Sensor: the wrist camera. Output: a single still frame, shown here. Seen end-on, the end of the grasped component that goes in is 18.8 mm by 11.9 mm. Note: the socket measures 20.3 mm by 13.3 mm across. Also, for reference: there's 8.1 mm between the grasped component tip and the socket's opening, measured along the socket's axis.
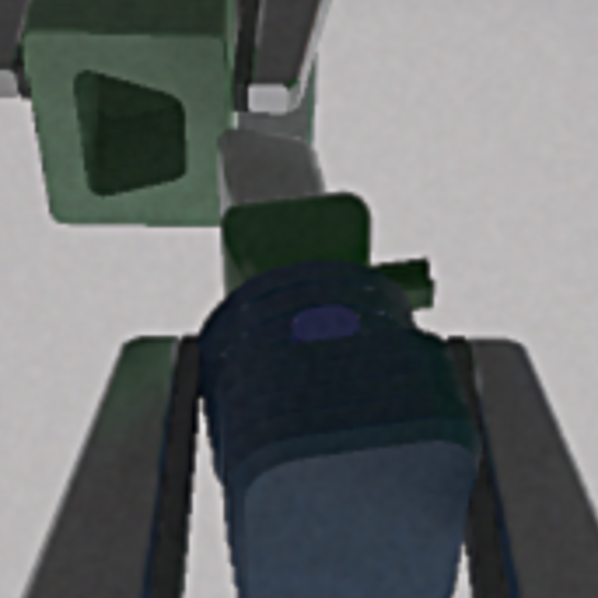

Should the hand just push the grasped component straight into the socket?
Not yet. Tilt the grasped component's rear end 10° left, pivoting on its leading end. Move the grasped component 16.5 mm left and 3.3 mm away from the camera. Then push it straight in.
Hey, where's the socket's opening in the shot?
[133, 137]
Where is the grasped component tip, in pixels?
[264, 173]
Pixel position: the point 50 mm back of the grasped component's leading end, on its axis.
[345, 508]
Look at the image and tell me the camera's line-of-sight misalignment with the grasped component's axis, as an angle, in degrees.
42°
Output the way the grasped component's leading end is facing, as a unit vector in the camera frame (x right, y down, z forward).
[-0.19, -0.77, 0.61]
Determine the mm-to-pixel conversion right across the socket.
8.0
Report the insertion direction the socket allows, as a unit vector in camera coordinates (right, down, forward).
[-0.01, -0.78, 0.63]
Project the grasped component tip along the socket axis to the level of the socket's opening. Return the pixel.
[265, 131]
